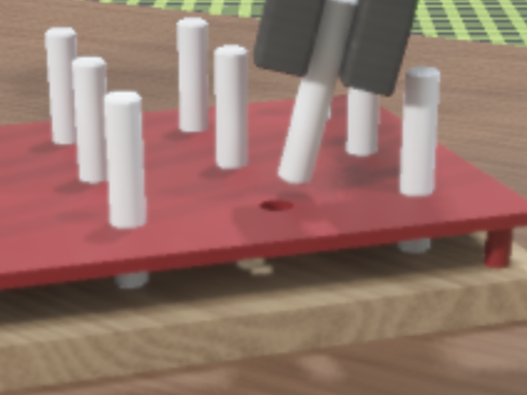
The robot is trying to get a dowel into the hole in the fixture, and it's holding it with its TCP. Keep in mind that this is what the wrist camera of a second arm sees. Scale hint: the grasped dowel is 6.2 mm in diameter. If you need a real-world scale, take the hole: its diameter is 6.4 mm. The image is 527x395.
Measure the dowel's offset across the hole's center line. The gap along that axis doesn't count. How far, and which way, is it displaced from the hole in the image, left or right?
3.2 mm right
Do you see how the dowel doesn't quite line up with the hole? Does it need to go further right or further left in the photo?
It needs to go further left.
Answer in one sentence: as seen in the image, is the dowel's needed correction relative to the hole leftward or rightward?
Its needed correction is leftward.
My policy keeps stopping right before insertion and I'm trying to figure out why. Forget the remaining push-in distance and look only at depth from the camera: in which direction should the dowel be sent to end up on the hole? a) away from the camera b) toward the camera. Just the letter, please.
b
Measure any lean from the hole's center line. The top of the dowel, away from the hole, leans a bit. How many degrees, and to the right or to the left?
13° to the right
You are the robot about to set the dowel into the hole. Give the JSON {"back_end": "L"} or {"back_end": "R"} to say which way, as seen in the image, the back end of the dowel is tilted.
{"back_end": "R"}
